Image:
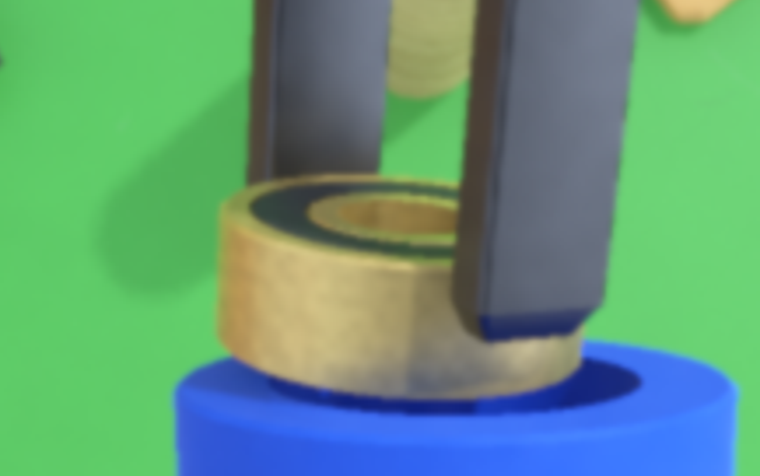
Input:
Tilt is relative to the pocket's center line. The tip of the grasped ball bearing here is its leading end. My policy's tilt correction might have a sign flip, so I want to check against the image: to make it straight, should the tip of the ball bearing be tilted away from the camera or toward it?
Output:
The tip should be tilted toward the camera.
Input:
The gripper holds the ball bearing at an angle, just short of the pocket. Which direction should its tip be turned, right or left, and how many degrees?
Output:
Right, 5 degrees
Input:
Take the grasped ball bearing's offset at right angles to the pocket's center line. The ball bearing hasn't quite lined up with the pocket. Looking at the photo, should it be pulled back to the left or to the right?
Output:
It should be pulled back to the right.
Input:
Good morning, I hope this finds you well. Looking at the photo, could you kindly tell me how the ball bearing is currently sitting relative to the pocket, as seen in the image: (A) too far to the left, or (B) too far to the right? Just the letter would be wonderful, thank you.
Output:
A
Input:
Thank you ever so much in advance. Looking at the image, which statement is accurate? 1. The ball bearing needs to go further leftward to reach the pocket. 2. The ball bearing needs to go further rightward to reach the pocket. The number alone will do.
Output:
2
